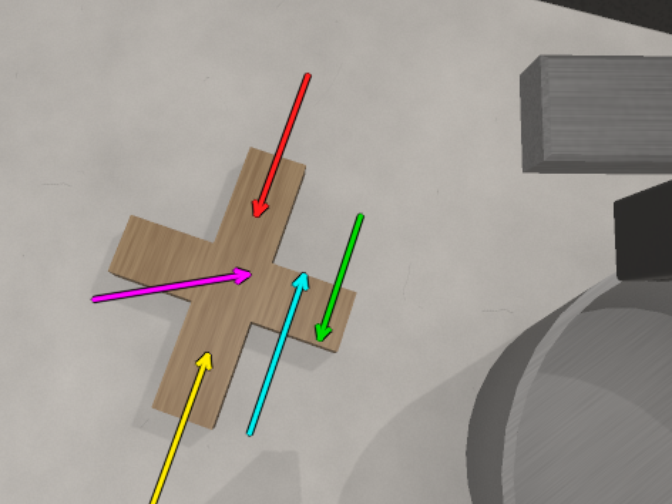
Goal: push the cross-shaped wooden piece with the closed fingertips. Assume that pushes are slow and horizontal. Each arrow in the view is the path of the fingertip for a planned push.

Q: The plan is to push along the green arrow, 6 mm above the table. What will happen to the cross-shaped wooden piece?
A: It slides, and turns clockwise by about 30° (seen from above).
